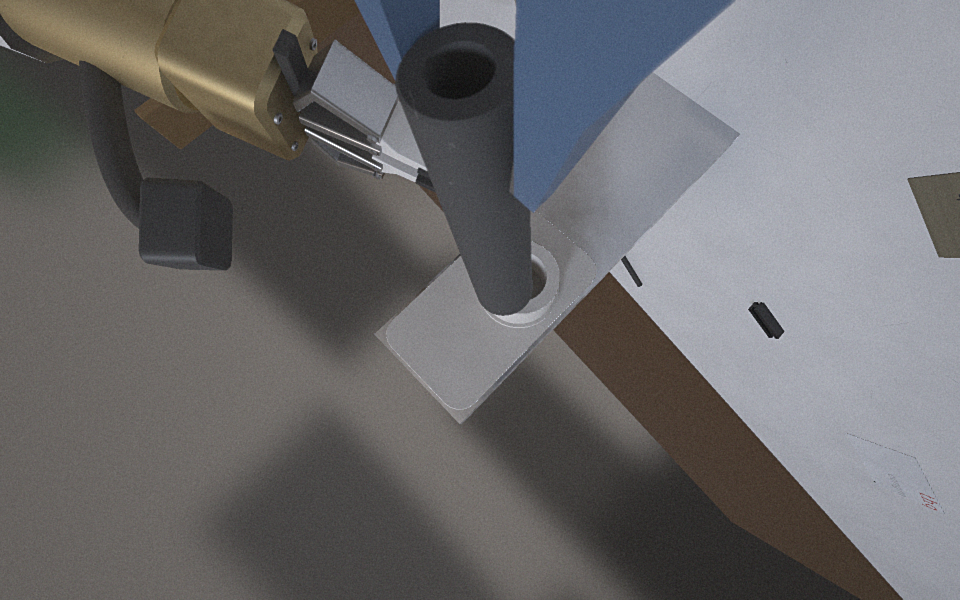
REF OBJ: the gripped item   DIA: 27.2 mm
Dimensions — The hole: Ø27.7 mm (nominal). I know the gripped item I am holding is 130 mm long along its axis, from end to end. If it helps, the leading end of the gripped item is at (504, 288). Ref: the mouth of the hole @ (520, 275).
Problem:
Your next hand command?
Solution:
Swing the gripped item's back end 5 degrees to the right and 2 degrees nearer to the camera, pivoting on its leading end. Shift the gripped item 7 mm to the right and 13 mm further from the camera. Then push it straight in.
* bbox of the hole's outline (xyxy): [494, 251, 546, 301]
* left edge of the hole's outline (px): (494, 273)
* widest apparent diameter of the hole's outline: 53 px
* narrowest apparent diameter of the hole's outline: 50 px
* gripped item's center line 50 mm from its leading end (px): (494, 243)
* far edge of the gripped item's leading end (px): (507, 263)
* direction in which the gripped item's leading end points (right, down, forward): [0.12, 0.32, 0.94]
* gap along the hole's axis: 16 mm
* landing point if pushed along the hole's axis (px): (503, 297)
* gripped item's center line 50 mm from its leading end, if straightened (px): (506, 249)
